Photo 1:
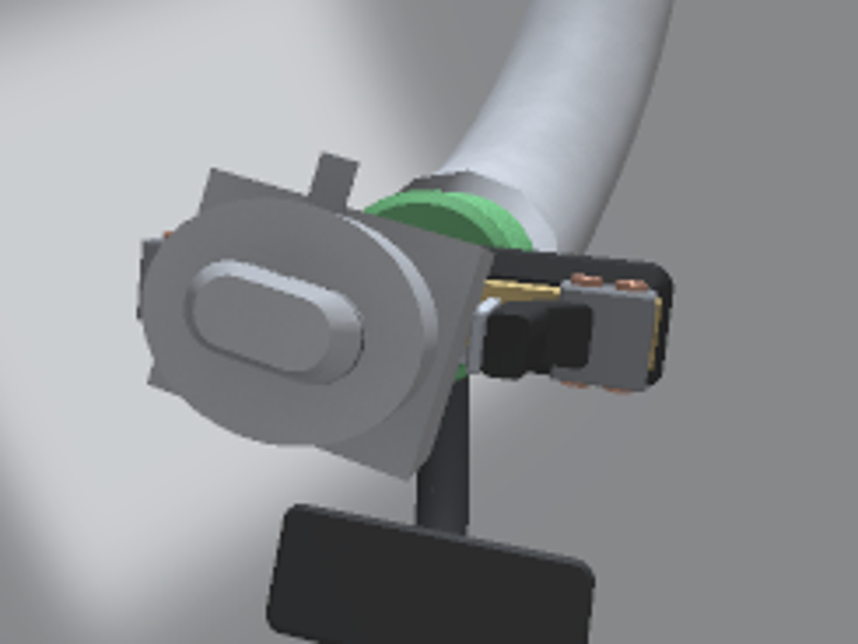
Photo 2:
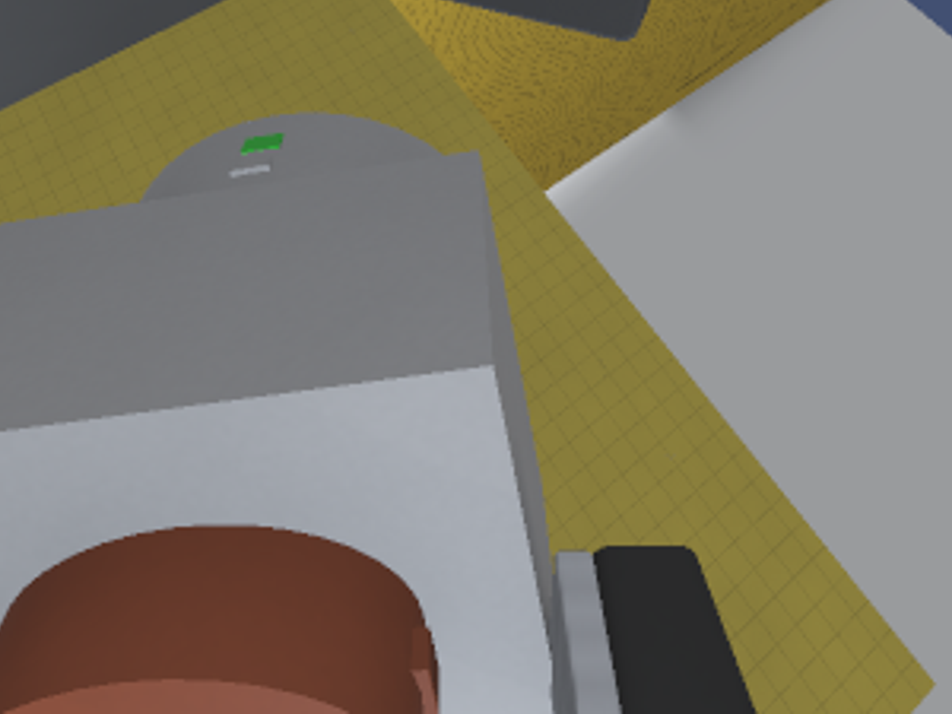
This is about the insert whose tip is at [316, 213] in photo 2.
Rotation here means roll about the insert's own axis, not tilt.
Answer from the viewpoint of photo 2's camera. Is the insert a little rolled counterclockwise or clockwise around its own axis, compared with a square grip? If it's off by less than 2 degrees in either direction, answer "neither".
Counterclockwise

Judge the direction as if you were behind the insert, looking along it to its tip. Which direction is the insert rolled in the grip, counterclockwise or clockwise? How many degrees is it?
Counterclockwise, 11 degrees

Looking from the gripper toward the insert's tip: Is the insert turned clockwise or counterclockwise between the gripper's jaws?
Counterclockwise

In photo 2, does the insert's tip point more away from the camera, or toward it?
Away

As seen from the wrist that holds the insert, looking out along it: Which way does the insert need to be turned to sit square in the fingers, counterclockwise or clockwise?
Clockwise
